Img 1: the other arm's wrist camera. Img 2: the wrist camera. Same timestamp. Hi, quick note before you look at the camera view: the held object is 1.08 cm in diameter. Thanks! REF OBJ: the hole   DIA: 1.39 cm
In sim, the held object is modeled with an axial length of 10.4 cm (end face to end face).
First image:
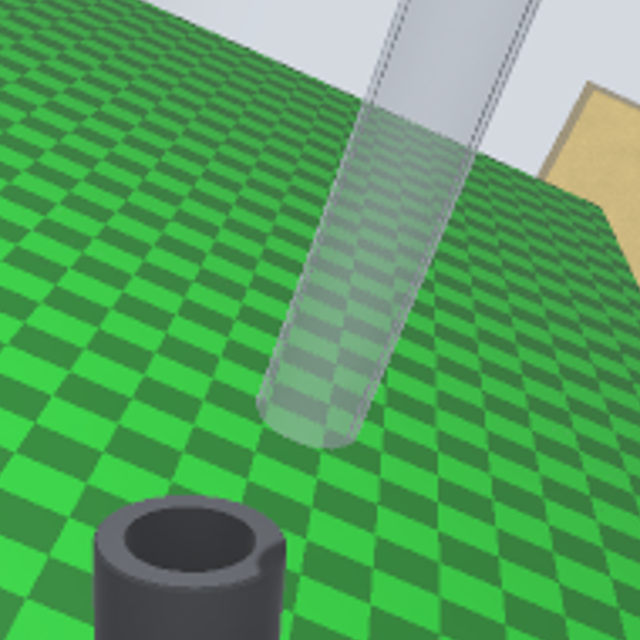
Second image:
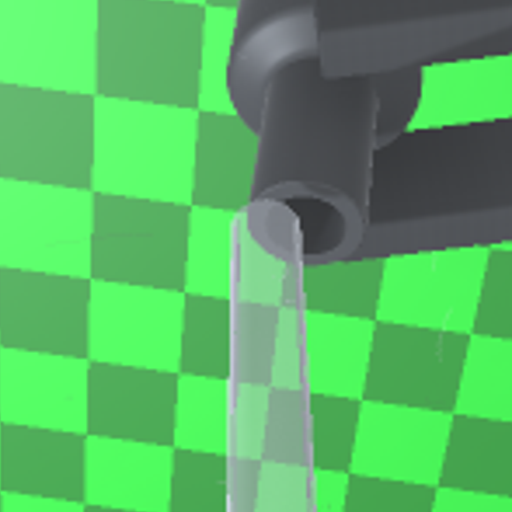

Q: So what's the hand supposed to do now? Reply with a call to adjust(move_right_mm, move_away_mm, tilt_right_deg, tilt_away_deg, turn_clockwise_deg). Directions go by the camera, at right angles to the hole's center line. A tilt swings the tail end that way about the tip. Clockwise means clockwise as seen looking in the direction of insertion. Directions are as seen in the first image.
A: adjust(-11.3, -5.1, -14, 7, 0)
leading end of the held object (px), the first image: (306, 416)
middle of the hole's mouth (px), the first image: (189, 538)
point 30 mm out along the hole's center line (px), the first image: (198, 253)
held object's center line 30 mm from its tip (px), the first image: (416, 135)
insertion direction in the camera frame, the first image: [-0.02, 0.84, 0.53]
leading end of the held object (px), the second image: (265, 229)
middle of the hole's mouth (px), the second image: (305, 226)
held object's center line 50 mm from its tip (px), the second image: (270, 435)
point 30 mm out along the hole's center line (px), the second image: (288, 366)
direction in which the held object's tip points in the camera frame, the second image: [-0.01, -0.66, 0.75]
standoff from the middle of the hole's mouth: 12 mm
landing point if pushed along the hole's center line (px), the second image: (273, 175)
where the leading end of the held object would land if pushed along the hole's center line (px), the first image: (298, 520)
